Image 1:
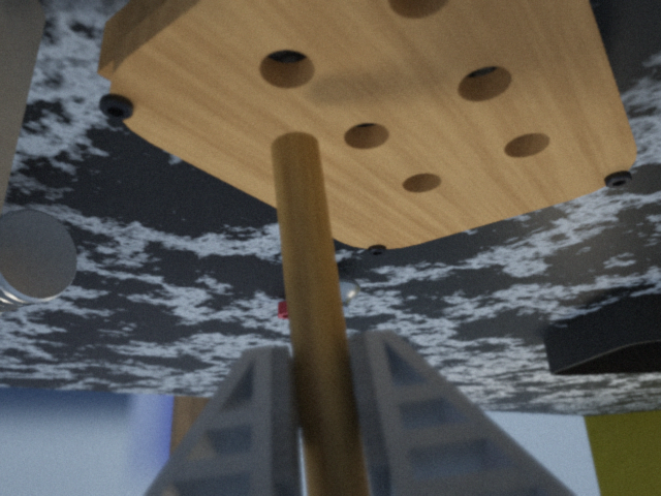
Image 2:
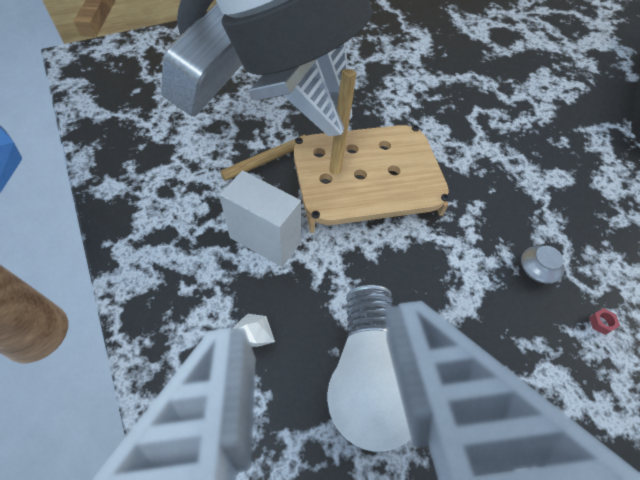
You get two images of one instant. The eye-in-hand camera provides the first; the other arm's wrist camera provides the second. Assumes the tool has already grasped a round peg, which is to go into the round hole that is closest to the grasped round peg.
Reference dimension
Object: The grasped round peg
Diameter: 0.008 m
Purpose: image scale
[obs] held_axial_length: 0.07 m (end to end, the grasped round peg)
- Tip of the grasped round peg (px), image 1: (294, 146)
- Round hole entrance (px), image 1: (287, 70)
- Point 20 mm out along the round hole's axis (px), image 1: (288, 176)
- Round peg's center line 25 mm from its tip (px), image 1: (312, 288)
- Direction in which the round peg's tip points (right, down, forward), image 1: [-0.13, -0.91, 0.39]
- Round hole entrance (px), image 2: (325, 178)
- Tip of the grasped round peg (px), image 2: (335, 170)
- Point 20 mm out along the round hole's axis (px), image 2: (327, 158)
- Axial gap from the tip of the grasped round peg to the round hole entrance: 10.9 mm
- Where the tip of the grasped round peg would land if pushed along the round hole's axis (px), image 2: (334, 181)
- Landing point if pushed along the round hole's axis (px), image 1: (293, 93)
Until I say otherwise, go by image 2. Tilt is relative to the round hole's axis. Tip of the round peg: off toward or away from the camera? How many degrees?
Toward, 5.3°
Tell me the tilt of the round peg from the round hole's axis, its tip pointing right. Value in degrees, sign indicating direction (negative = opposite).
-1.4
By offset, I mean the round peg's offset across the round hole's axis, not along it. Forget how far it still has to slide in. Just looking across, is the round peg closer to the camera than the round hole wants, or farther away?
closer
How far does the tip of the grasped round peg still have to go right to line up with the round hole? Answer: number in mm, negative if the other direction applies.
-5.8
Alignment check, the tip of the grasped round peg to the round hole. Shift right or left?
Left
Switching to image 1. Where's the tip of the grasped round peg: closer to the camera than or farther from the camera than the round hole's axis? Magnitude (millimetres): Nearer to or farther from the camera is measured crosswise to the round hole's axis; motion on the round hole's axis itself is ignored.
5.8 mm farther
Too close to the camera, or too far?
Too far.
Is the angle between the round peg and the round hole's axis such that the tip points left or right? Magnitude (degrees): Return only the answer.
5.4 degrees left
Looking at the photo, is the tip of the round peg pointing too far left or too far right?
It's pointing too far left.
